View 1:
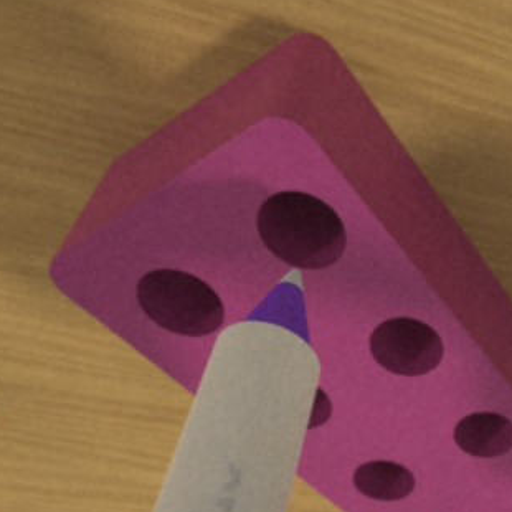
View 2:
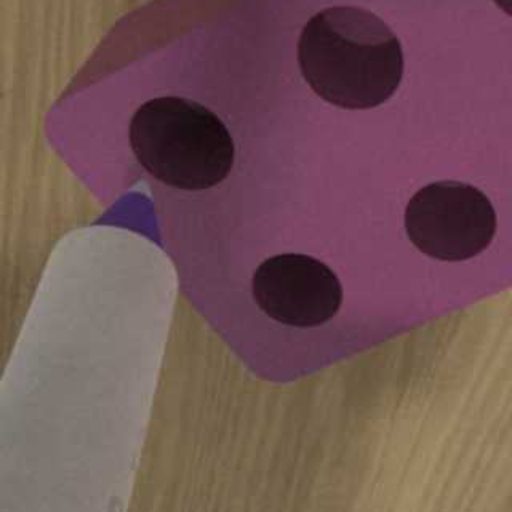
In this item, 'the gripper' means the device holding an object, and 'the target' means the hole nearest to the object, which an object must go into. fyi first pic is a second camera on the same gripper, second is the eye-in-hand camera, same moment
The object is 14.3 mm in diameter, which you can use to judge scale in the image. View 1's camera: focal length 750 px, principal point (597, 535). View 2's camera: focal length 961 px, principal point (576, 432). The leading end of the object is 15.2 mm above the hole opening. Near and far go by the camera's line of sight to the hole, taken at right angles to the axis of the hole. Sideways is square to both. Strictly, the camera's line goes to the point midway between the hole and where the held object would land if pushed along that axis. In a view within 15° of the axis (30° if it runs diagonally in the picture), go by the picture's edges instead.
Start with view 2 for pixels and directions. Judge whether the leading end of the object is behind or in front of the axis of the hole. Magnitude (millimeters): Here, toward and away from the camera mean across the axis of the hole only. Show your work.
View 2: leading end at (143, 184), hole at (182, 144)
View 1: leading end at (295, 272), hole at (302, 231)
Let g be the gap along the axis, d the offset away from view 2's camera, and s the offset to the right in view 2
s ≈ -2.2 mm
In view 2 it looks 7.2 mm out along the axis: 0.5 g + 0.87 d + 0.01 s = 7.2
In view 1 it looks 6.4 mm out along the axis: 0.54 g - 0.08 d + 0.84 s = 6.4
Solving: g = 15.2 mm, d = -0.4 mm
Answer: 0.4 mm in front
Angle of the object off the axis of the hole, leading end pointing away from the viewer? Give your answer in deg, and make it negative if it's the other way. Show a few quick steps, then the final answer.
If it were straight, the object would be seen about 33° from end-on
It's seen about 34° from end-on
Its rear end leans 34 - 33 = 1° away from the viewer, so its leading end points toward the viewer
Answer: -1
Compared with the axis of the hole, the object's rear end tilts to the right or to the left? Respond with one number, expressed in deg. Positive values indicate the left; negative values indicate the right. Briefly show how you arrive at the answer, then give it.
Leading end at (143, 184)
50 mm back along its center line: (60, 452)
If it were straight, that would be at (18, 430)
The difference has a component of 48.3 px to the right
At about 11.32 px/mm, that's 48.3 / 11.32 = 4.3 mm
Its rear end leans asin(4.3 / 50) = 5° that way, so its leading end points to the left
Answer: -5
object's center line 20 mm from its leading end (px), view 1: (269, 357)
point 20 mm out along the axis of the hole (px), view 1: (284, 299)
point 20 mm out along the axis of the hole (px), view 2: (150, 212)
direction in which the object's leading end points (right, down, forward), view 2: [-0.14, -0.71, 0.68]
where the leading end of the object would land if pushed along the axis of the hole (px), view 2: (168, 135)
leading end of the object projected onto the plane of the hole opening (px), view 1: (308, 222)
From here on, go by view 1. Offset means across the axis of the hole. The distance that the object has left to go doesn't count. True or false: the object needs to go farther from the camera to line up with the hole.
True
